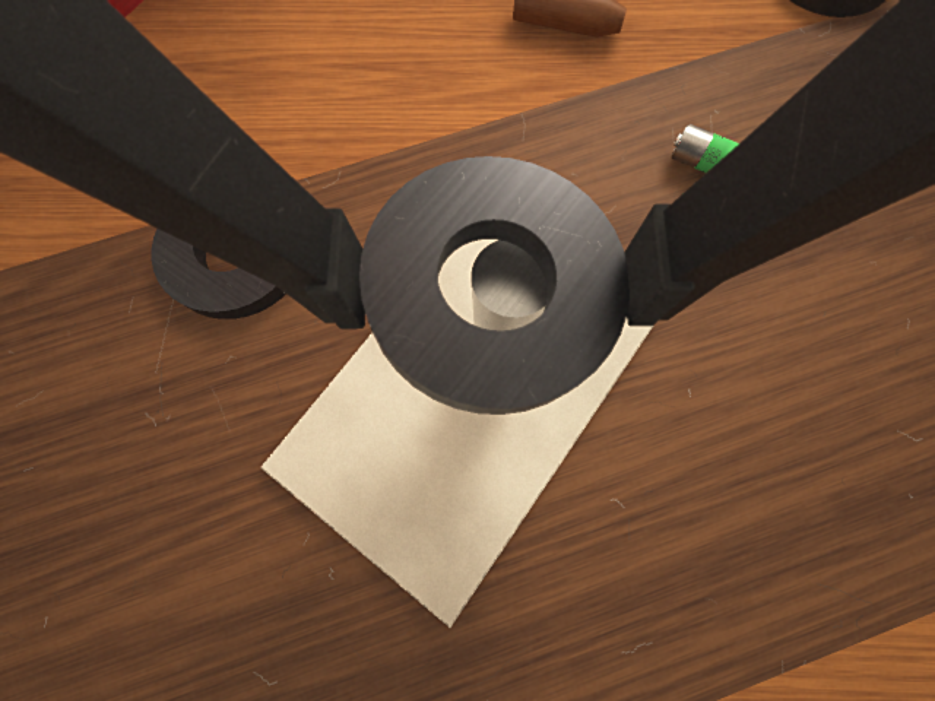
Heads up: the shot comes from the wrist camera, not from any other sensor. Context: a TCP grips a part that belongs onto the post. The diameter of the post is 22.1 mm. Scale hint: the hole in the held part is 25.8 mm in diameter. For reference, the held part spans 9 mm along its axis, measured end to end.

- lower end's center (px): (492, 289)
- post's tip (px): (514, 276)
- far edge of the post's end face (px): (517, 237)
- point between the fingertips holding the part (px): (494, 291)
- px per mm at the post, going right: 3.9
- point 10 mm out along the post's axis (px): (516, 258)
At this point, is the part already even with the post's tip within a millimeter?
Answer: no
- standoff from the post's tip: 9.7 mm
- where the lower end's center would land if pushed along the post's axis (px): (491, 304)
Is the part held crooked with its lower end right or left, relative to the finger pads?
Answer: left
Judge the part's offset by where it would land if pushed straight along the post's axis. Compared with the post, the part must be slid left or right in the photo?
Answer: Right
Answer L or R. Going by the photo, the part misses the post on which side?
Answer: L
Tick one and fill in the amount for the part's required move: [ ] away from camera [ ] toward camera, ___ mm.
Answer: Away from camera, 8.1 mm
